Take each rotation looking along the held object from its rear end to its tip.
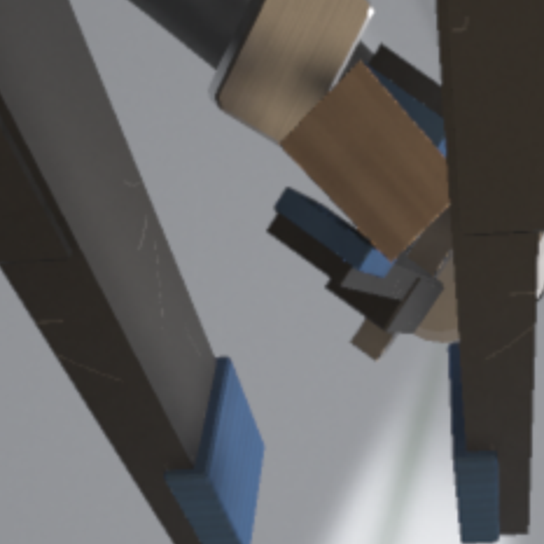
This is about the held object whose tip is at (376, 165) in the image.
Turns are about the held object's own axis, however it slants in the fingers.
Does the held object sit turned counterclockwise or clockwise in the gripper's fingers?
Counterclockwise
